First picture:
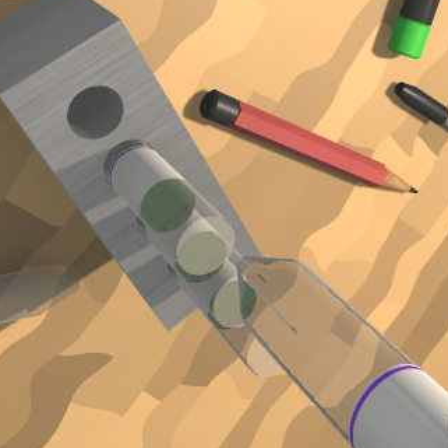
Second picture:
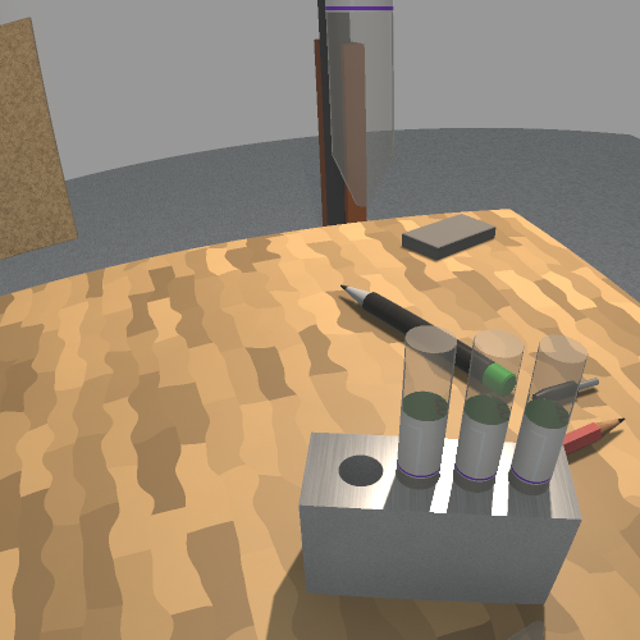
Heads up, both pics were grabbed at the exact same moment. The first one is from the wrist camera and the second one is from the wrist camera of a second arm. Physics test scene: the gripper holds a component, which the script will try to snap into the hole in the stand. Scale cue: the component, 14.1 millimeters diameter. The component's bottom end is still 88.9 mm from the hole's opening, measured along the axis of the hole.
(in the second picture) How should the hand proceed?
It's lined up and straight, so slide it straight in.
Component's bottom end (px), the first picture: (245,264)
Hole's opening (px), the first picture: (95,112)
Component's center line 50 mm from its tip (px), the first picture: (404,425)
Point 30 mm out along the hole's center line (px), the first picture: (135,152)
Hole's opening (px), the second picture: (360,470)
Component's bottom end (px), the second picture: (363,204)
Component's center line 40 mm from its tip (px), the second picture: (360,39)
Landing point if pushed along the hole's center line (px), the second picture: (361,470)
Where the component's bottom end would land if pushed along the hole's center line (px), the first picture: (95,113)
